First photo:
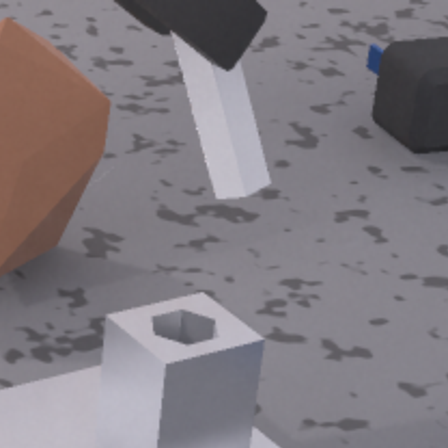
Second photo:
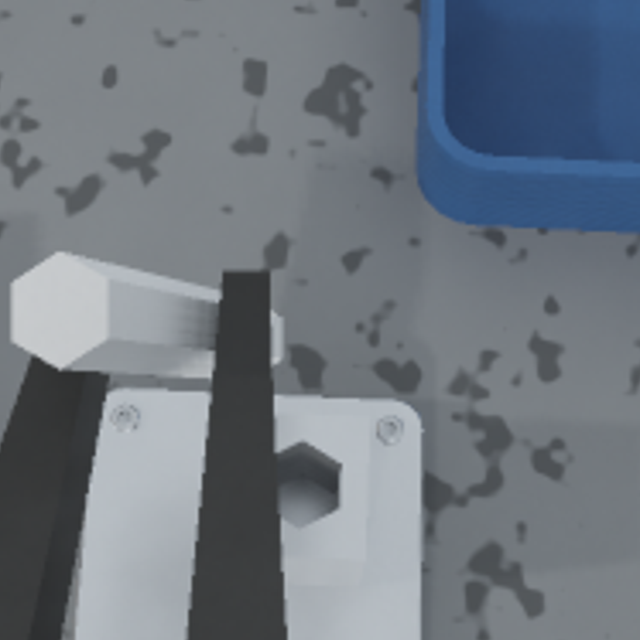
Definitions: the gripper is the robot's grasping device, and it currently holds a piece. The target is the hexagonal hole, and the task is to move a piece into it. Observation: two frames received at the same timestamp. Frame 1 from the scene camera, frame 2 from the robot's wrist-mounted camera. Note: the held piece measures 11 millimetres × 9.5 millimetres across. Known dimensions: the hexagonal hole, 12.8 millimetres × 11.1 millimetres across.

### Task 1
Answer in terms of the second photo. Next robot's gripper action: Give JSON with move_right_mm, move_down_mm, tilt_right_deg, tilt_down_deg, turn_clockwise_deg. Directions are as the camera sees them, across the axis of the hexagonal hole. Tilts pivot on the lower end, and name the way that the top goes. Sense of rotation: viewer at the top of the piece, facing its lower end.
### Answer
{"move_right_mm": 7.2, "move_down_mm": 15.2, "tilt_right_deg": 14, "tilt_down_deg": -14, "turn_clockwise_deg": 2}
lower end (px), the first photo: (241, 185)
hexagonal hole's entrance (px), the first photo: (184, 327)
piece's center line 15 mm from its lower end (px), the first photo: (220, 104)
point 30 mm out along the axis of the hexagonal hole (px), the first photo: (202, 164)
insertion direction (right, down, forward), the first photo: [-0.06, 0.83, 0.56]
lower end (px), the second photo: (247, 339)
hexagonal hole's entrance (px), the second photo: (301, 484)
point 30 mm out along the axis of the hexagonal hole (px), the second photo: (302, 433)
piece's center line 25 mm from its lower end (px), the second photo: (187, 329)
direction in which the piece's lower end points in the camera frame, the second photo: [0.25, 0.06, 0.97]
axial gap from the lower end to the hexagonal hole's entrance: 20 mm
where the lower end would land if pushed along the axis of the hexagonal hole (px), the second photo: (250, 380)
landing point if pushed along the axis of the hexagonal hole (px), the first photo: (228, 290)
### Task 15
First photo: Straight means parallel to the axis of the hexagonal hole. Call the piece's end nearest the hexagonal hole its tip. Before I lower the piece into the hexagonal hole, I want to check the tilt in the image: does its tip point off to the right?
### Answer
Yes
